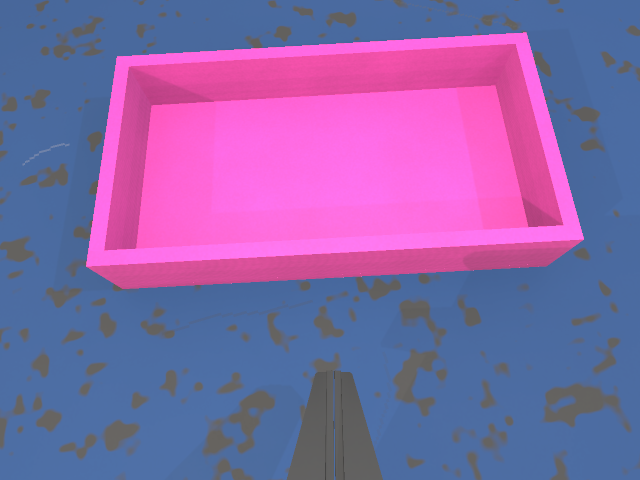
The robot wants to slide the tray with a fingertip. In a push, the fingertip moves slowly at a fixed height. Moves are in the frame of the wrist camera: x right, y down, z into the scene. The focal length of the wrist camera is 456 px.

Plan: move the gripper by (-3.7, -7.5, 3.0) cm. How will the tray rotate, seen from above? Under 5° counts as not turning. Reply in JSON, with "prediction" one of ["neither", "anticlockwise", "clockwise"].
{"prediction": "clockwise"}
